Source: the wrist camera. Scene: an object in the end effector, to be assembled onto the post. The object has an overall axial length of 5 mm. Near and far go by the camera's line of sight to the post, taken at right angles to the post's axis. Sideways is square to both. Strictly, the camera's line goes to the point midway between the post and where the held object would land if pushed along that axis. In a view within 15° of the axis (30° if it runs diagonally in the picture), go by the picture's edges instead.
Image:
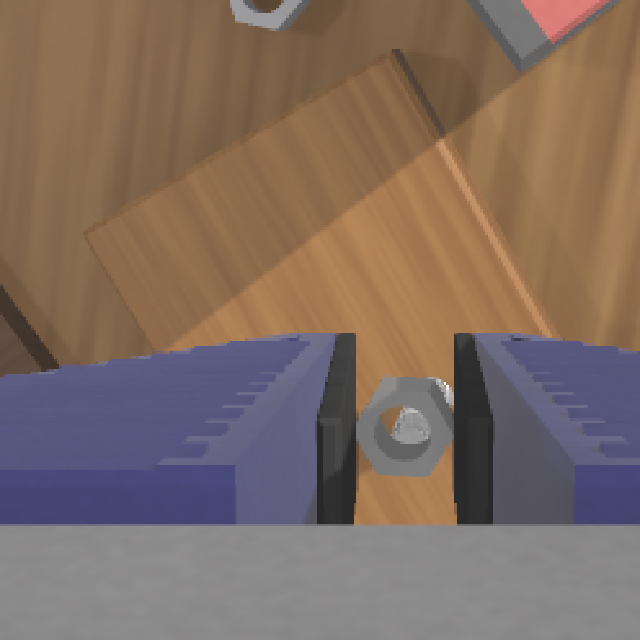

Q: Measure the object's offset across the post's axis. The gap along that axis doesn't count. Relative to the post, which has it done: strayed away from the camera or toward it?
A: toward
